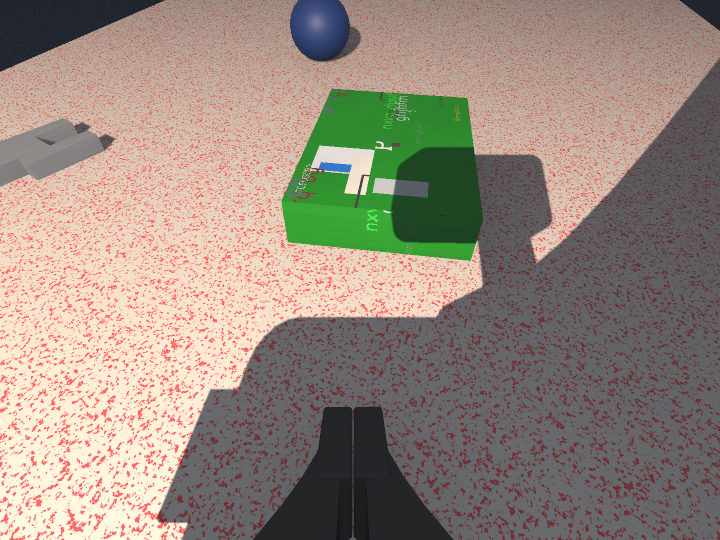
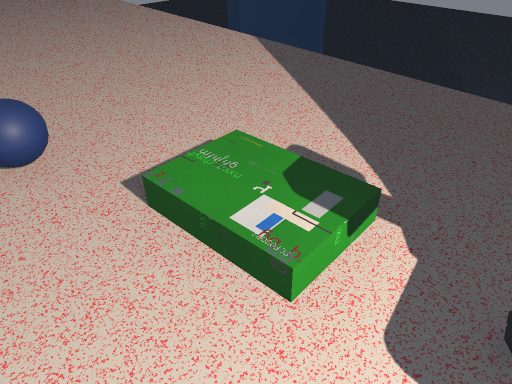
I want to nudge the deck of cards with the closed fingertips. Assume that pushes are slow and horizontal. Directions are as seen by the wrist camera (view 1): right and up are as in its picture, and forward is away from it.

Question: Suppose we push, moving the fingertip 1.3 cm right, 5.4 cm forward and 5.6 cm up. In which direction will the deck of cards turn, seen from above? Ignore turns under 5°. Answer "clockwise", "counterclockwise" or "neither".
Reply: neither

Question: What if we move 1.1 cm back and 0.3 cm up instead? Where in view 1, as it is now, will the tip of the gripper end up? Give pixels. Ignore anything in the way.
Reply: (352, 438)

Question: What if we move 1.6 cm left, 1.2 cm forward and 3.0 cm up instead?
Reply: (296, 303)
